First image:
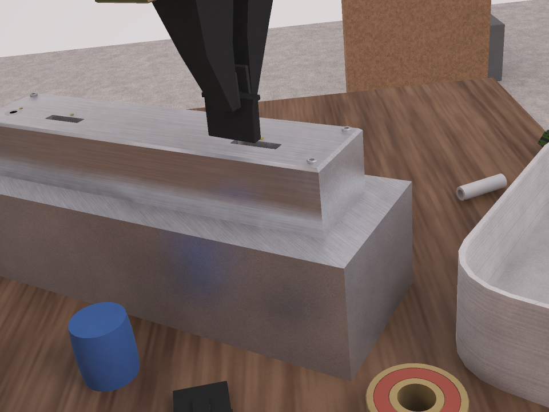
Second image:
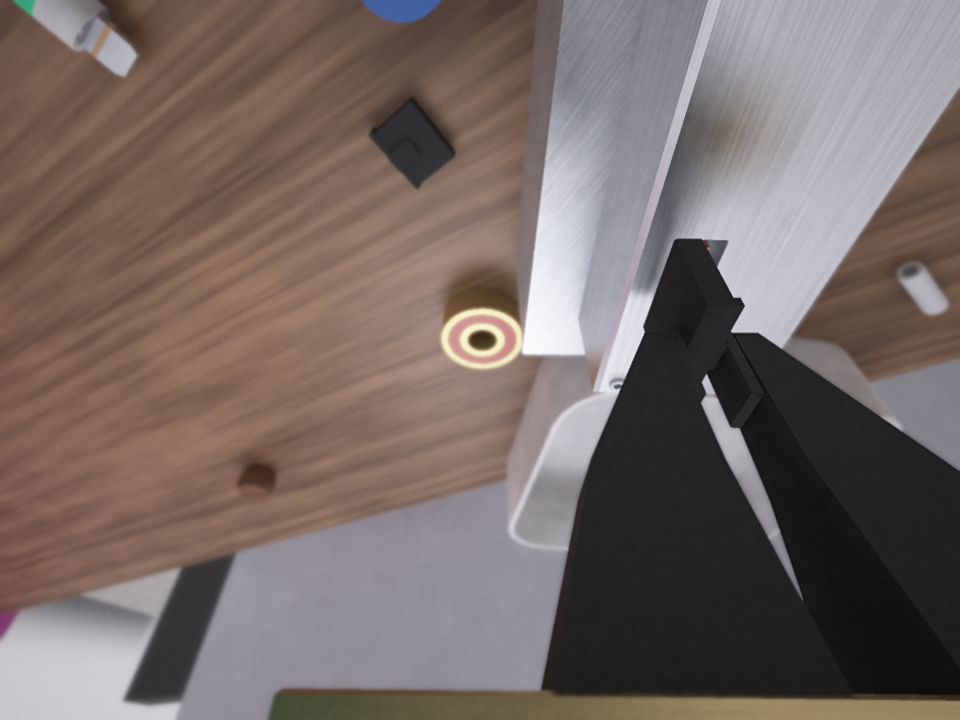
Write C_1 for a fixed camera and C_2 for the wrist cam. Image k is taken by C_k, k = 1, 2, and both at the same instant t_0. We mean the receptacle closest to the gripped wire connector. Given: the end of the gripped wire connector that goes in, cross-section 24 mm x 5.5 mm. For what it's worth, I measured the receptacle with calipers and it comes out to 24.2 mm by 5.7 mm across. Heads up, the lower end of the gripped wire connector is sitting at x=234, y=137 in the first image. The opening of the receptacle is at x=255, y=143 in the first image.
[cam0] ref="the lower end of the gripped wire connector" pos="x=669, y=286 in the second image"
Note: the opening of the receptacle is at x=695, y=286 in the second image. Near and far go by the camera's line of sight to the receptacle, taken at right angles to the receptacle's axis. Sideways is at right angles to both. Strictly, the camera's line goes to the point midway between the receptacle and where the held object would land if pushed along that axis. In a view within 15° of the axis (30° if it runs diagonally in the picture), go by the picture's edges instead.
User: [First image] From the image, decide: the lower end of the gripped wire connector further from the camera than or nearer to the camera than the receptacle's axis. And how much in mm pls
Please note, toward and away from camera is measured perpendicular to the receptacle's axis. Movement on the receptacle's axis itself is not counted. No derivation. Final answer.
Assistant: 4.9 mm nearer
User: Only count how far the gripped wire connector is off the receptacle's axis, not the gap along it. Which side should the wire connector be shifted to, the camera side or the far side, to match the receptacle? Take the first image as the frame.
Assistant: The far side, 4.9 mm.
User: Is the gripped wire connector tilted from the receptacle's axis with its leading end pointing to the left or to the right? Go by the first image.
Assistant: left
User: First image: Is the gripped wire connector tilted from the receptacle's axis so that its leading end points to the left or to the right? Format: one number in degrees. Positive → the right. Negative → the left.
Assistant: -2.4
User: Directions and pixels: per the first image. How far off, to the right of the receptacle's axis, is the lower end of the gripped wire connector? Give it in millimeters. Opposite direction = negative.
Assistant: -8.9
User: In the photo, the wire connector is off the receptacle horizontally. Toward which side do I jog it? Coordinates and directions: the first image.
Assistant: The right side
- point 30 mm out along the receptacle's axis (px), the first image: x=247, y=79
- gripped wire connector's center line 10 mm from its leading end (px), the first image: x=232, y=116
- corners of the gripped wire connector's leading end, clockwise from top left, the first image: x=208, y=135, x=214, y=131, x=261, y=138, x=255, y=143
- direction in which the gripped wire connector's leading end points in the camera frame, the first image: [0.06, 0.87, 0.49]
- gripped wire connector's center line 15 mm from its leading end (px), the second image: x=690, y=337
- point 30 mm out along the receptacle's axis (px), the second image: x=746, y=387
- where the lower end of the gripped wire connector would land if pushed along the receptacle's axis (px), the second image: x=661, y=268
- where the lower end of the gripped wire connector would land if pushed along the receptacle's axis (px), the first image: x=236, y=150
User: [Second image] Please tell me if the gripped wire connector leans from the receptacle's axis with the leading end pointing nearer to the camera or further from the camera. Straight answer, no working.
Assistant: nearer
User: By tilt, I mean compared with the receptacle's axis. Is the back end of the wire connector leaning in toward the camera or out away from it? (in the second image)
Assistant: away
